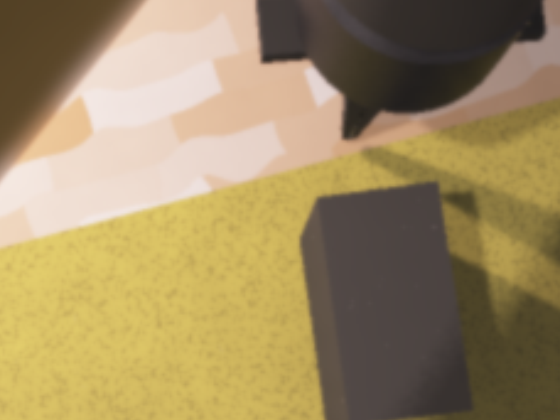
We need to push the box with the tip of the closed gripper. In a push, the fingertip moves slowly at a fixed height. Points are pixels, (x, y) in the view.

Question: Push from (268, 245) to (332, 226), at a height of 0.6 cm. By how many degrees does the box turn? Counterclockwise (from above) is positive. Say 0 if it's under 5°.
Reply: -24
